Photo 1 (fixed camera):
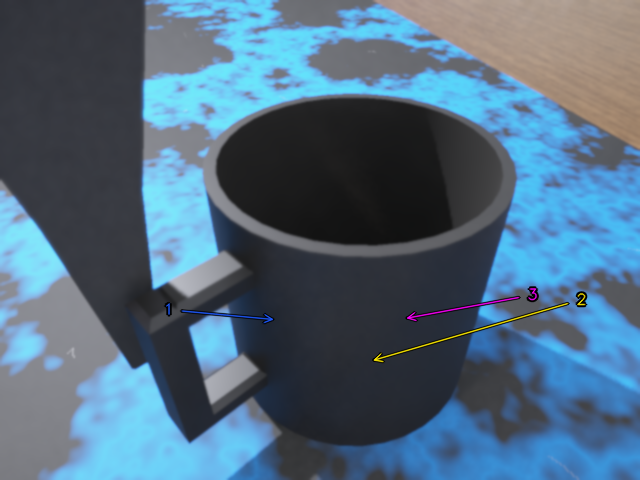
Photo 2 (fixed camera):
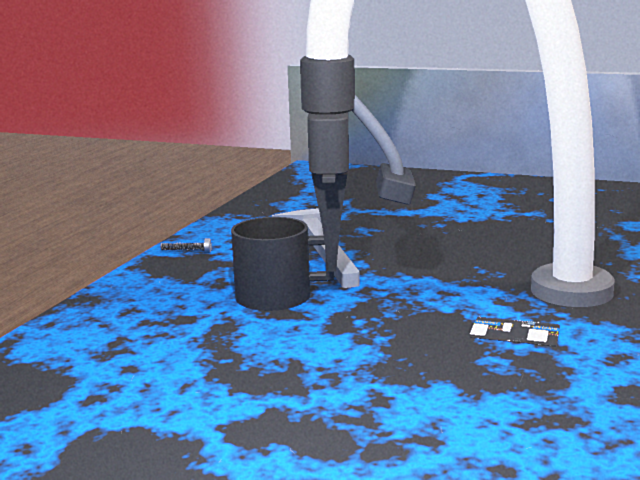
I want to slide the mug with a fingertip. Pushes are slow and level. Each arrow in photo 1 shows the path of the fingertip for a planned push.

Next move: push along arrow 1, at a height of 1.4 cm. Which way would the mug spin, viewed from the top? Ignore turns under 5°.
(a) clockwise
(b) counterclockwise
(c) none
c

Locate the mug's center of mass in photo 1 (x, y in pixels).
(339, 285)
